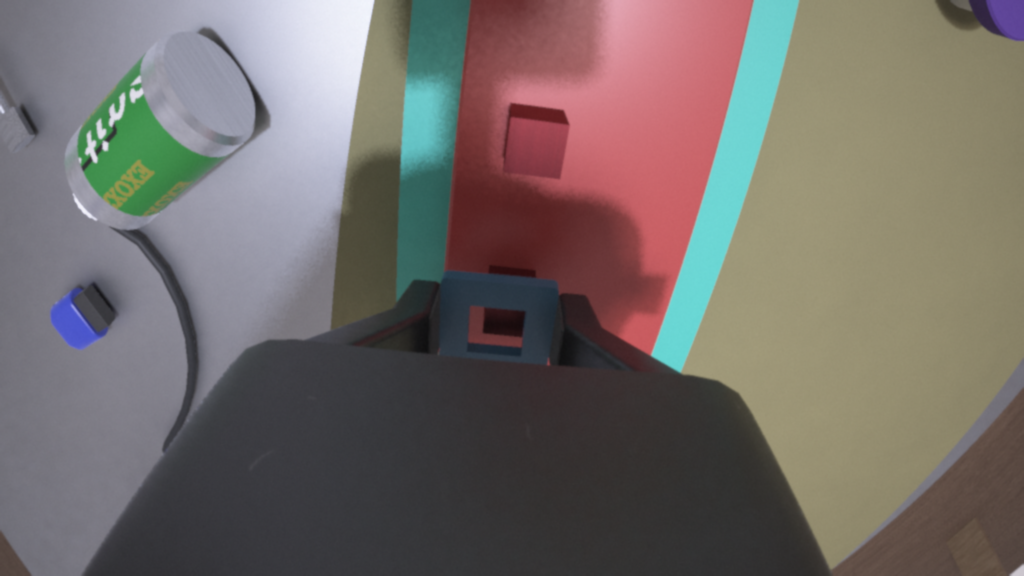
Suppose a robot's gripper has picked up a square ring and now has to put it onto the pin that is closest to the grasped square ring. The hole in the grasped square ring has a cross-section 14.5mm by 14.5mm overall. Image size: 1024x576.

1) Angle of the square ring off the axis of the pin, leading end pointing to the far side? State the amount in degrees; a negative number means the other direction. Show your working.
If it were straight, the square ring would be seen about 36° from end-on
It's seen about 34° from end-on
Its tail end leans 36 - 34 = 2° to the near side, so its leading end points to the far side
Answer: 2

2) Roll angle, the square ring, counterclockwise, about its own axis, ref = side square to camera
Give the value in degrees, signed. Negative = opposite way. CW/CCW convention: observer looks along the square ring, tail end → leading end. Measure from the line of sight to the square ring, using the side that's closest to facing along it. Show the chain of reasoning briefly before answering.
Across its leading end, its midline runs from x=441, y=317 to x=551, y=327
Square to the camera, that would run from x=441, y=317 to x=551, y=327
So it's rolled about 0°
Answer: 0

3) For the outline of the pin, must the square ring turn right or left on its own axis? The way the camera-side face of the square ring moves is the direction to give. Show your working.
Across its leading end, its midline runs from x=441, y=317 to x=551, y=327
Matched to the pin, that would run from x=442, y=315 to x=551, y=329
So it's rolled about 2° left
Answer: right

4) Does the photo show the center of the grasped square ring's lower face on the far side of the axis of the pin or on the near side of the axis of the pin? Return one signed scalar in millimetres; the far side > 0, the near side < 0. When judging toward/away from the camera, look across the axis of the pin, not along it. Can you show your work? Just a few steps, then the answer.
Leading end at x=496, y=322, pin at x=509, y=316
Gap along the axis ≈ 5.3 mm
Pushed straight on, it lands at x=497, y=311
Its miss has a component of 5.2 px to the near side
Scale that way ≈ 2.99 px/mm
Offset = 5.2 / 2.99 = 1.7 mm
Answer: -1.7

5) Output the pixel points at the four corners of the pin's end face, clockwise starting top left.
x=487, y=293, x=538, y=298, x=530, y=338, x=482, y=333

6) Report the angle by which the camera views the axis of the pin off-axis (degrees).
36°

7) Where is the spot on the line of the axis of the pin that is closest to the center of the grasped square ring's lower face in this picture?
x=509, y=328
